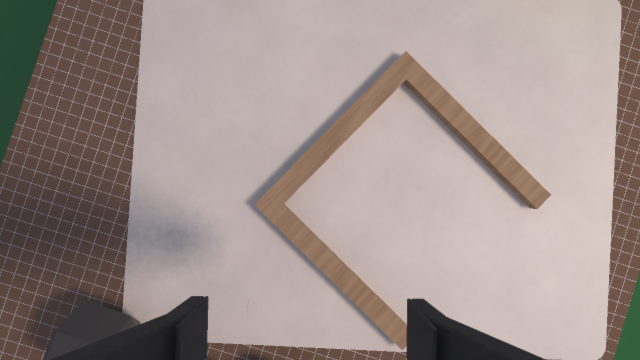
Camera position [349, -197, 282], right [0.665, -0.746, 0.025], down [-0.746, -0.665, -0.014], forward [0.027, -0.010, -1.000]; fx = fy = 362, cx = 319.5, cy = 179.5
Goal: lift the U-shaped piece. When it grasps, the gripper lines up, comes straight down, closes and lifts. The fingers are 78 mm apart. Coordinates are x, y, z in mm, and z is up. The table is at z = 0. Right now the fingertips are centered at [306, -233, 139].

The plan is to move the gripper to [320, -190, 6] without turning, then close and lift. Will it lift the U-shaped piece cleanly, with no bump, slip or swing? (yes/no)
yes

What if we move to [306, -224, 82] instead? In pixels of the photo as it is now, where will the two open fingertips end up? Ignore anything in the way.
[224, 273] and [365, 275]

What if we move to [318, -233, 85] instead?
[250, 271] and [393, 273]

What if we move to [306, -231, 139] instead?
[202, 321] and [401, 323]

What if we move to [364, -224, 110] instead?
[292, 197] and [455, 200]

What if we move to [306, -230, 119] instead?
[215, 303] and [389, 305]

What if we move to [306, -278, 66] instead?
[298, 327] and [429, 328]
